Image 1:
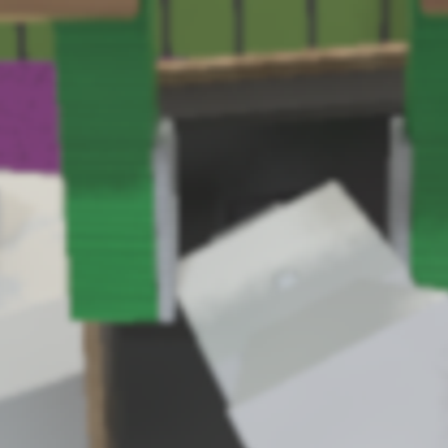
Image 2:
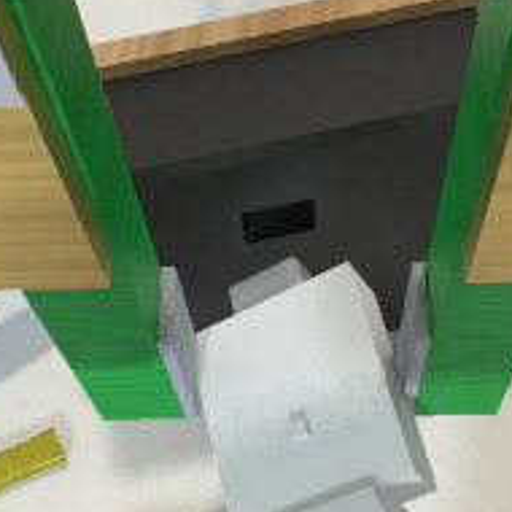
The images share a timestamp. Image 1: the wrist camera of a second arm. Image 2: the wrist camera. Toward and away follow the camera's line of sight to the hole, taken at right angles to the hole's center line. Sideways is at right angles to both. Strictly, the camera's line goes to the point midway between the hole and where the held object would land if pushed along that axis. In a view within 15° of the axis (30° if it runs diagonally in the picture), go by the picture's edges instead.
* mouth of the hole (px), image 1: (264, 221)
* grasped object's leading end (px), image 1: (256, 243)
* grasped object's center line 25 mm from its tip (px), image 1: (295, 304)
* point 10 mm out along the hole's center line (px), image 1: (278, 244)
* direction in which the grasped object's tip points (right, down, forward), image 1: [-0.22, -0.28, 0.94]
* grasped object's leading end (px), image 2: (272, 282)
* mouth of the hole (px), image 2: (279, 222)
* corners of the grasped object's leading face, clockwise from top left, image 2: (229, 287), (292, 255), (313, 278), (252, 307)
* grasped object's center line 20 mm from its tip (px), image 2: (301, 387)
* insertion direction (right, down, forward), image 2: [-0.23, -0.92, 0.31]
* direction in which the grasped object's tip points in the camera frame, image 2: [-0.25, -0.91, 0.34]
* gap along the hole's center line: 12.2 mm
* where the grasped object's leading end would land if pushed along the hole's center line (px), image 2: (256, 221)
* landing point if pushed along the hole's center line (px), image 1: (241, 215)

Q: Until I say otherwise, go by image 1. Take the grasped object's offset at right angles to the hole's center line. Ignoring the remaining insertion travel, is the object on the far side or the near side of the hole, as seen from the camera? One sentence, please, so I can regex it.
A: It is on the near side.

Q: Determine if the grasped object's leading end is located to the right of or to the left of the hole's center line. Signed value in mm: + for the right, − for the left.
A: -2.9

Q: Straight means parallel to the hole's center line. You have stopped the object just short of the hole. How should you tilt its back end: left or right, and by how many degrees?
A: Left, 2°

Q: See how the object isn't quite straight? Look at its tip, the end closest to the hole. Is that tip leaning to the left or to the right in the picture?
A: Left

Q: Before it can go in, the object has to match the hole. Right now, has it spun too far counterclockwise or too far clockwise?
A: counterclockwise

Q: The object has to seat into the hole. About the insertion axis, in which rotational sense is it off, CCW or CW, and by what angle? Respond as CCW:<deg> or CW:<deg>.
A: CCW:23

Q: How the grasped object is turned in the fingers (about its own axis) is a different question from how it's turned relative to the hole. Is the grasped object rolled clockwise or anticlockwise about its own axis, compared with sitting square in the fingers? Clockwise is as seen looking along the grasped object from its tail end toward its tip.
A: anticlockwise
